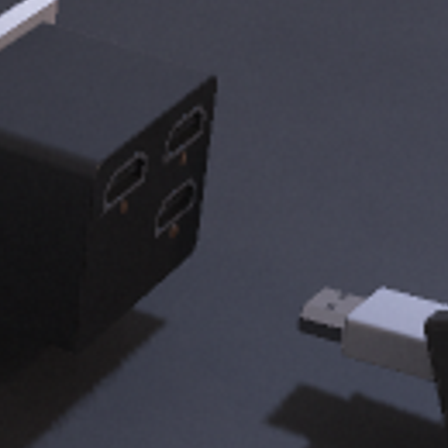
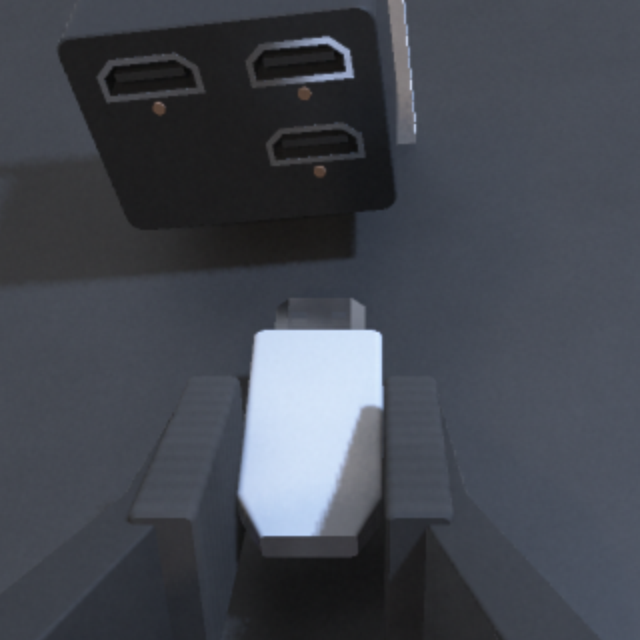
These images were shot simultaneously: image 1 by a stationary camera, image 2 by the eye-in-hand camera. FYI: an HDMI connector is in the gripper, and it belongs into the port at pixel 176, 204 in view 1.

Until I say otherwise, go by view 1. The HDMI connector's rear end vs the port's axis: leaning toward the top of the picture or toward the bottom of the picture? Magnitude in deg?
Up, 3.2°

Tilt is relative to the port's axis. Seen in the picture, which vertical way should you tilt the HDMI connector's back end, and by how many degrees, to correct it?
Down, 3.2°

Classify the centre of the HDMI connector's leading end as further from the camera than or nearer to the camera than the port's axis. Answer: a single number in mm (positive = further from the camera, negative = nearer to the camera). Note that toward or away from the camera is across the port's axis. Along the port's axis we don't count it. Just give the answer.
+5.9

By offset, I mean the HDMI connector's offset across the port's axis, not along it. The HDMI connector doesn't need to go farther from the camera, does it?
No, it doesn't.

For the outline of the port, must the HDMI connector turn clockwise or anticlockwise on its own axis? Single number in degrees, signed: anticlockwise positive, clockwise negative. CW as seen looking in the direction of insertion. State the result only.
+6.6
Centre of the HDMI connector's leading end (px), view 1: (312, 307)
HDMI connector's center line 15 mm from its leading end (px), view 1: (393, 329)
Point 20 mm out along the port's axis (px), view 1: (278, 239)
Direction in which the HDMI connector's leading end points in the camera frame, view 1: [-0.87, -0.16, 0.46]
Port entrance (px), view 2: (314, 144)
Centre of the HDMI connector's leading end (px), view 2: (321, 308)
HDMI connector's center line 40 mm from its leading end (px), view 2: (311, 508)
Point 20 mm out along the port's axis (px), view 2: (307, 220)
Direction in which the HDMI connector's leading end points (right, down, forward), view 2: [-0.01, -0.78, 0.62]
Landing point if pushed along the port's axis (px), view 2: (328, 198)
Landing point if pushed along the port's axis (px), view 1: (170, 258)
